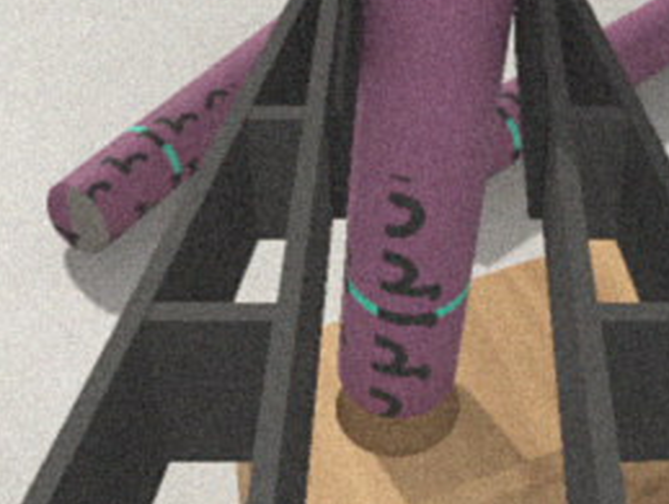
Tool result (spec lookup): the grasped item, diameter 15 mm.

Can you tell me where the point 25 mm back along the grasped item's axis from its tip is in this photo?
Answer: (411, 236)

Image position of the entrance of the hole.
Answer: (397, 404)

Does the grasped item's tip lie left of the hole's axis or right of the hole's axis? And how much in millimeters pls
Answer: 0.1 mm left

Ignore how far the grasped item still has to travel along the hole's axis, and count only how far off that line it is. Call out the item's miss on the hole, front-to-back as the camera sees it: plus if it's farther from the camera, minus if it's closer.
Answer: +2.6 mm

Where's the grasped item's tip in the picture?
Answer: (396, 370)

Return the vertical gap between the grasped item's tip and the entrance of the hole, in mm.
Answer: 3.0

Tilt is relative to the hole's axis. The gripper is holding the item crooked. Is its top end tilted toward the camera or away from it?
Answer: toward

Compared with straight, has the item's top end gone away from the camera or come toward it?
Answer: Toward

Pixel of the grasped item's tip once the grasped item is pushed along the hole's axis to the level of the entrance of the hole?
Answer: (396, 387)

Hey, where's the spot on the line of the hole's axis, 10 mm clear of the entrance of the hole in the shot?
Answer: (396, 344)

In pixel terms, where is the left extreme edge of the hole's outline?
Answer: (335, 406)

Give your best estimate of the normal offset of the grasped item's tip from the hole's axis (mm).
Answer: 2.7
